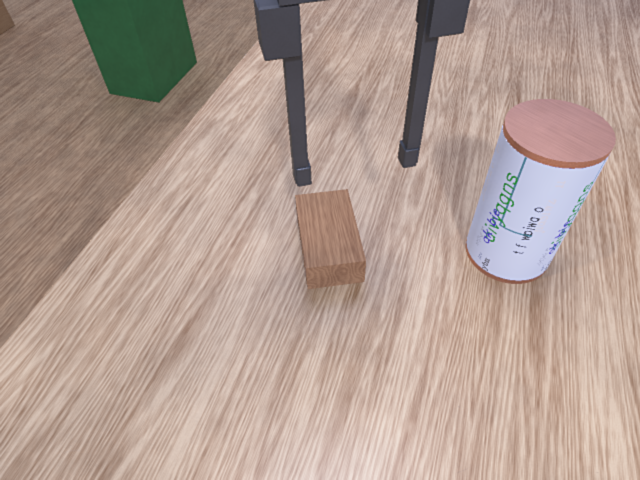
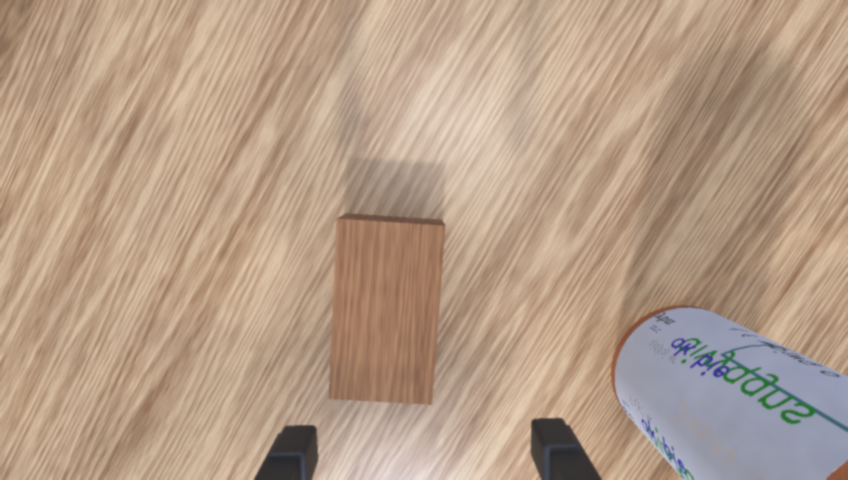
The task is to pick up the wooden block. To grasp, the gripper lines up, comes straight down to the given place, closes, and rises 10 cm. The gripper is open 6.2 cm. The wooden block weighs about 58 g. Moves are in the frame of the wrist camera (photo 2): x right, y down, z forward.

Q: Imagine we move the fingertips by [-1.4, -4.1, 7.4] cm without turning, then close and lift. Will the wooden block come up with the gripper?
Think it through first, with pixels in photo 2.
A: Open fingertips: [323, 281] and [463, 277]
Their height above the table: 1.7 cm
Way in: clear.
The fingers overlap it by 1.0 cm from their tips.
Width at the pads: 4.6 cm
Once gripped, the pads press on it about 5° from head-on.
Weight: about 58 g
Center of mass: [387, 305], 1.3 cm horizontally from the middle of where it's gripped
The pads can hold that.
Answer: Yes.

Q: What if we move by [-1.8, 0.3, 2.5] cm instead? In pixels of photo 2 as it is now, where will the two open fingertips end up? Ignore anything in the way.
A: [282, 423] and [463, 418]
